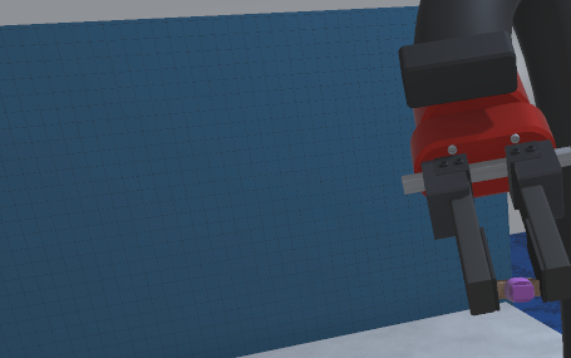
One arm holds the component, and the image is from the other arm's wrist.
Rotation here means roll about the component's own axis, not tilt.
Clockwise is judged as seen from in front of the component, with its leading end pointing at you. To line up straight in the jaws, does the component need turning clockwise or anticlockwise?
Anticlockwise
